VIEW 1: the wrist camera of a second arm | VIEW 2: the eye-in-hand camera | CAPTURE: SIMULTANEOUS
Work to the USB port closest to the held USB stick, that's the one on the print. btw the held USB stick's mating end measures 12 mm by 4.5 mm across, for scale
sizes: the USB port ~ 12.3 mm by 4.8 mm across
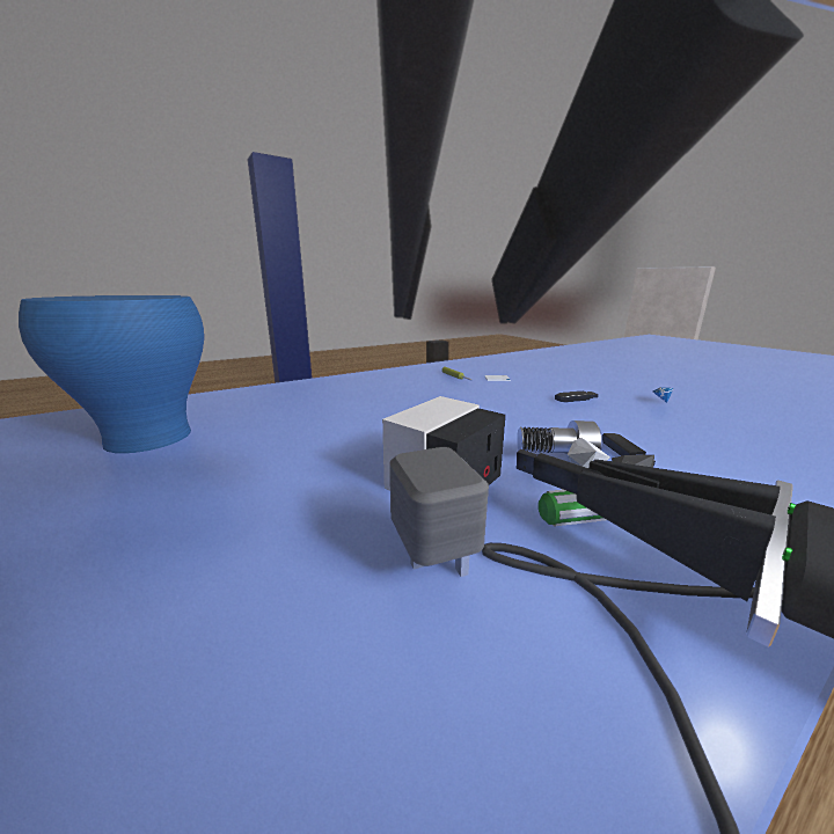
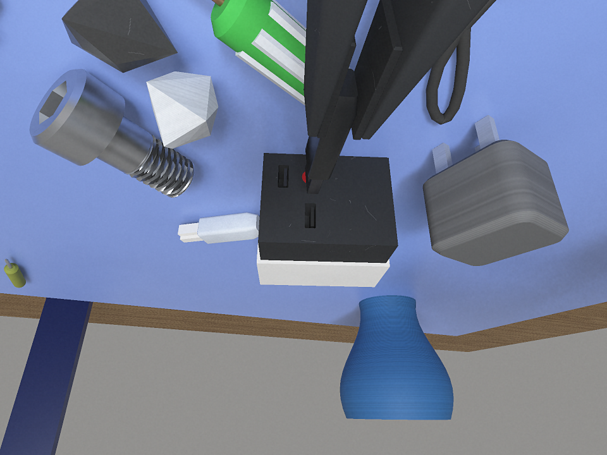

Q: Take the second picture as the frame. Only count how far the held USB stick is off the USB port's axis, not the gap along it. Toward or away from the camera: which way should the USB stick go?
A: Toward the camera
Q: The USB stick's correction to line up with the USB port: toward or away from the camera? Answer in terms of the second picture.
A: Toward
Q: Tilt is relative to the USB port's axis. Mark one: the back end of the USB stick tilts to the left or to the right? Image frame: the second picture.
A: right
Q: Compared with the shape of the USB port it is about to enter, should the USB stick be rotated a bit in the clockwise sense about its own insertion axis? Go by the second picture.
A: Yes
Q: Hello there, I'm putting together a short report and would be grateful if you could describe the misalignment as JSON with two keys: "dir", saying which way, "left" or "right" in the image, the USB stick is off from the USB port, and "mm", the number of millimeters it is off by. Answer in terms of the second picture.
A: {"dir": "left", "mm": 1.5}
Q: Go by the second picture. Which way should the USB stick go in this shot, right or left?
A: It should go right.
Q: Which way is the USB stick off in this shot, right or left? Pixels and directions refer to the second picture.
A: It's off to the left.
